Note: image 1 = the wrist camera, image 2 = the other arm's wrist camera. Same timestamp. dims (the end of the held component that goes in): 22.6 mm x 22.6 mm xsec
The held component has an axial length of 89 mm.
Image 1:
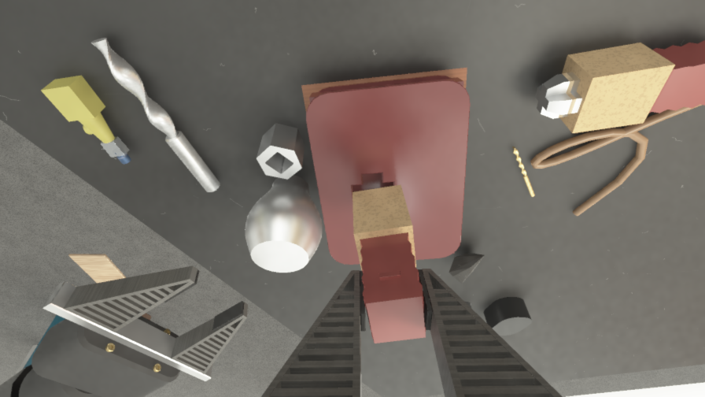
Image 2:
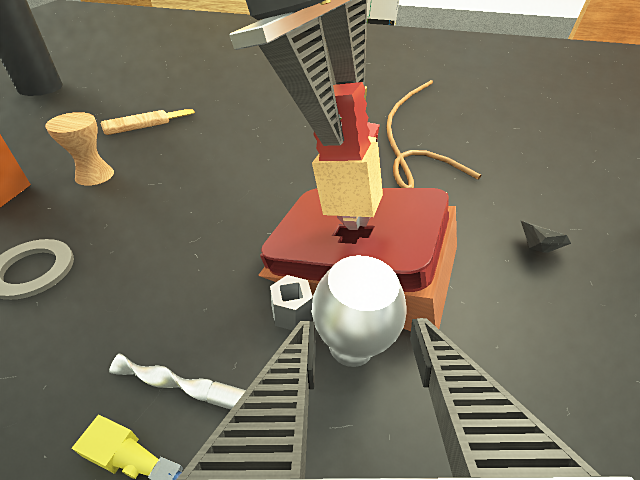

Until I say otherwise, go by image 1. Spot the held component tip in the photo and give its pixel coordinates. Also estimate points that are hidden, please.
[378, 199]

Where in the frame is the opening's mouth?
[373, 192]

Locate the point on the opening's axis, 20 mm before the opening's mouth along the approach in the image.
[374, 209]

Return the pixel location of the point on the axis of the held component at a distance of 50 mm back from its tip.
[386, 253]

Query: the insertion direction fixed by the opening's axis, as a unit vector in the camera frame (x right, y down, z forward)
[0.01, -0.48, 0.87]

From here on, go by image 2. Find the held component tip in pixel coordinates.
[356, 223]

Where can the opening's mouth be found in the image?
[353, 230]

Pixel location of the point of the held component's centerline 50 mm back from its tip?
[345, 156]

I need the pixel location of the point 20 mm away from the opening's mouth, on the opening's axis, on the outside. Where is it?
[347, 206]

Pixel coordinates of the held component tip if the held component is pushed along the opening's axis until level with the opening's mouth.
[357, 228]

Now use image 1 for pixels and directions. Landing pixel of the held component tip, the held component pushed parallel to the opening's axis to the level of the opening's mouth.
[377, 195]

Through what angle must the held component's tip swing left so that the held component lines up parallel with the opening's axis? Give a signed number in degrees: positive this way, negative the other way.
-1.3

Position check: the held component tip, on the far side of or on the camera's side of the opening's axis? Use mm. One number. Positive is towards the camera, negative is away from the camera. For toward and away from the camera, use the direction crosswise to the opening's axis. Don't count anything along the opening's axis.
-2.4

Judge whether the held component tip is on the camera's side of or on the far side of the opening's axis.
Far side

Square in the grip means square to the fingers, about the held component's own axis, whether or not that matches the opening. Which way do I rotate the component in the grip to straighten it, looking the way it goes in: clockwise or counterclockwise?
clockwise

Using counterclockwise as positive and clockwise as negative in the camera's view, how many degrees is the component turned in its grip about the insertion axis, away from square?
+7.2°

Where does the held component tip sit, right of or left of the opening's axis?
Right

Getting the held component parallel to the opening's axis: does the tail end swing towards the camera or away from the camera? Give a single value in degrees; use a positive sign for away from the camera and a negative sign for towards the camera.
-3.1
